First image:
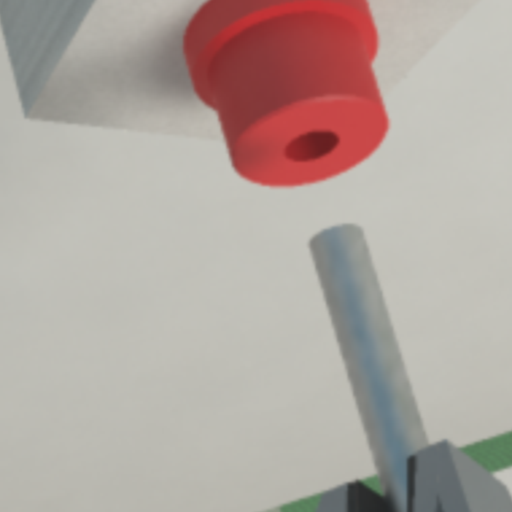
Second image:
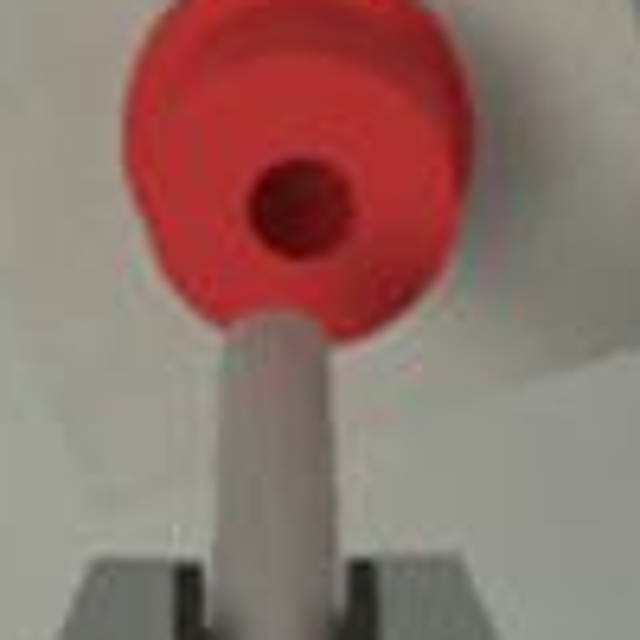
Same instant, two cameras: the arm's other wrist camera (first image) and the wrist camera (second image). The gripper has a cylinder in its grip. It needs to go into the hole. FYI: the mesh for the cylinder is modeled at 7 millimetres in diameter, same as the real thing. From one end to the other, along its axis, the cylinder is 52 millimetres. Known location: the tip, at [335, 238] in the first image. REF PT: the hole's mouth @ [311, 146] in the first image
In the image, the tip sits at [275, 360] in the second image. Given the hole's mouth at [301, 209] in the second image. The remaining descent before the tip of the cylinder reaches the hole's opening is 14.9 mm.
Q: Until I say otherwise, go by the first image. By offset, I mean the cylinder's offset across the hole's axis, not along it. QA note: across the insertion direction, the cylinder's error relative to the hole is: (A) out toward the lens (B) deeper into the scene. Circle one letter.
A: A
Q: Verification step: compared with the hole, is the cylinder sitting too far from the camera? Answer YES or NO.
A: NO
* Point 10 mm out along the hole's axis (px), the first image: [332, 215]
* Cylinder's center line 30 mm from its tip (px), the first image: [405, 465]
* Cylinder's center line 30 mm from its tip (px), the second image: [277, 599]
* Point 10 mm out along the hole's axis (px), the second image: [304, 267]
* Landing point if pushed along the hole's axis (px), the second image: [273, 267]
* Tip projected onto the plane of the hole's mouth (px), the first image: [303, 130]
